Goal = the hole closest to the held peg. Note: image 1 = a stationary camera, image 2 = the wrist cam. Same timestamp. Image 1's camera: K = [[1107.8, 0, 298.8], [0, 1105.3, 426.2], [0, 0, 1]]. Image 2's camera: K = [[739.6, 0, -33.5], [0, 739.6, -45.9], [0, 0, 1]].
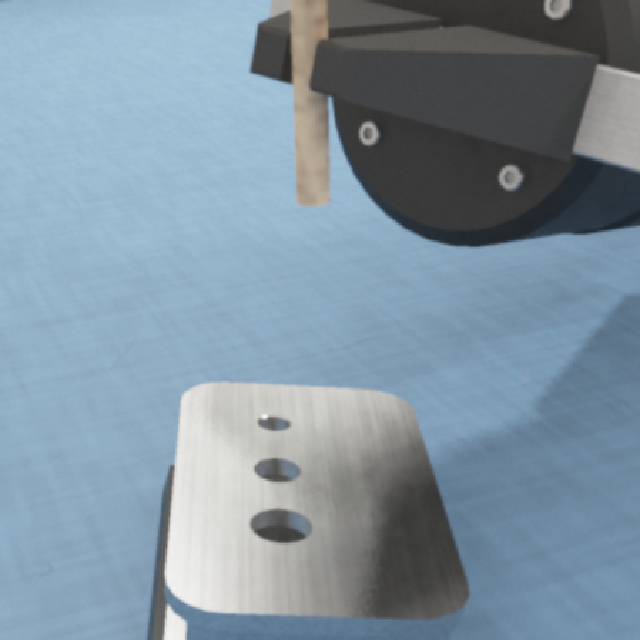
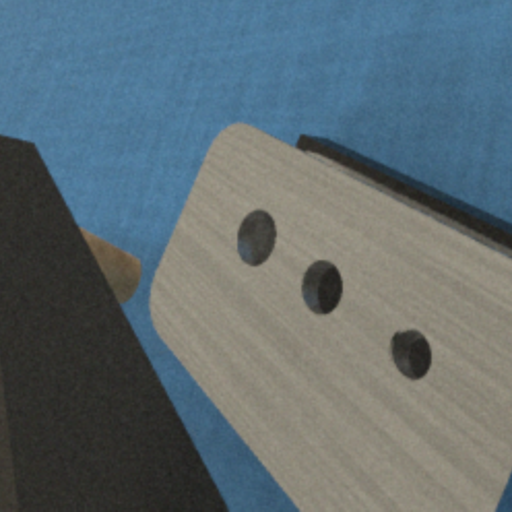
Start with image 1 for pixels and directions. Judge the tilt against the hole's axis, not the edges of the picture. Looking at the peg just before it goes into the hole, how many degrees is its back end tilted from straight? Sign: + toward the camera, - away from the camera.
+5°
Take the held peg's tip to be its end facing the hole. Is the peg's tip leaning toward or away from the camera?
It's leaning away from the camera.
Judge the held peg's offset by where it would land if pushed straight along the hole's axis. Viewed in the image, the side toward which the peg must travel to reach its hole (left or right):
Left
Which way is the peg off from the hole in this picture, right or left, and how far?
Right, 3.6 mm
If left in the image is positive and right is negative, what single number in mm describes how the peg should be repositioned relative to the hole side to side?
+3.6 mm
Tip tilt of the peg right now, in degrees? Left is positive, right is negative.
-6°
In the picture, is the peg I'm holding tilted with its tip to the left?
No
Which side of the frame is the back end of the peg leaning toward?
Left
